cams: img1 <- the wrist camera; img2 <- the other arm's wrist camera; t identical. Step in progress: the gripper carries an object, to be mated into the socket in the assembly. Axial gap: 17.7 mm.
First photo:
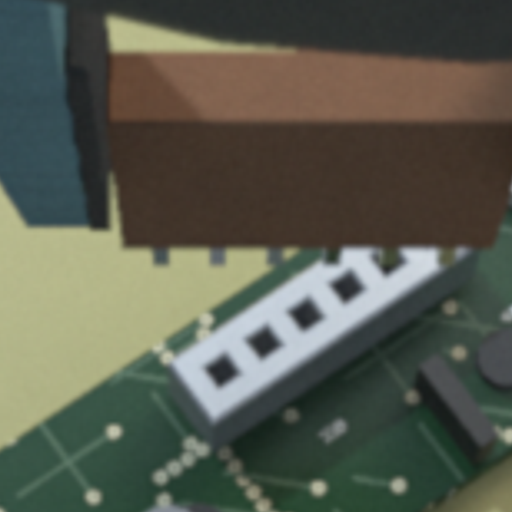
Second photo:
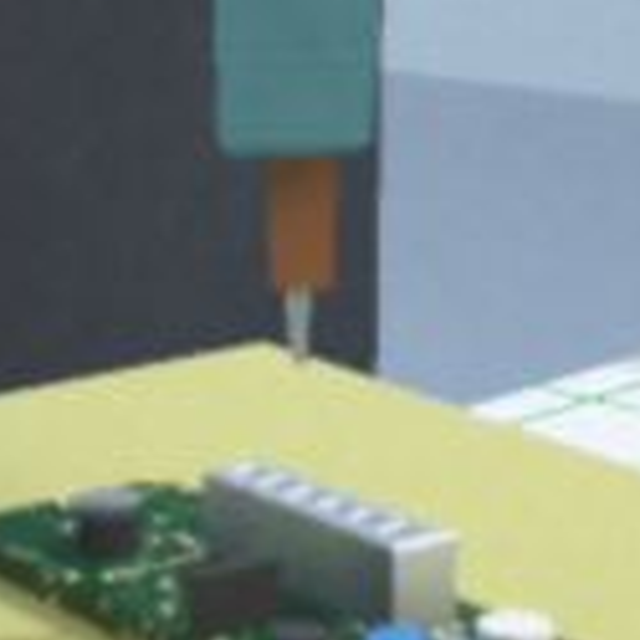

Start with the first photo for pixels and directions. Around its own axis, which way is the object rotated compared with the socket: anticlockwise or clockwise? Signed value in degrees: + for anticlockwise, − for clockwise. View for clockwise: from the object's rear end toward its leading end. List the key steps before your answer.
Across its leading end, its midline runs from (153, 257) to (453, 257)
Matched to the socket, that would run from (180, 338) to (423, 177)
So it's rolled about 35° clockwise
Answer: -35
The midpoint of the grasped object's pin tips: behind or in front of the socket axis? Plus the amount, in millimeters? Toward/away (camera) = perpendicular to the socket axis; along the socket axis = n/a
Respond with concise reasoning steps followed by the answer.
The first photo: leading end at (303, 257), socket at (326, 300)
The second photo: leading end at (296, 332), socket at (324, 499)
Let g be the gap along the axis, d the offset away from the first photo's camera, and s the offset to the right in the first photo
s ≈ -2.6 mm
In the first photo it looks 3.6 mm out along the axis: 0.37 g + 0.93 d + 0.02 s = 3.6
In the second photo it looks 17.8 mm out along the axis: 0.95 g - 0.02 d - 0.3 s = 17.8
Solving: g = 17.8 mm, d = -3.2 mm
Answer: 3.2 mm in front
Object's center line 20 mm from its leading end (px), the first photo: (313, 157)
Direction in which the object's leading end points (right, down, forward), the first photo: [0.00, 0.21, 0.98]
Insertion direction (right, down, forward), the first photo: [0.00, 0.21, 0.98]
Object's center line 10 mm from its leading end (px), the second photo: (297, 240)
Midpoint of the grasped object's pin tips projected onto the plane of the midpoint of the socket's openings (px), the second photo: (295, 491)
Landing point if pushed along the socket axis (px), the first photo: (296, 327)
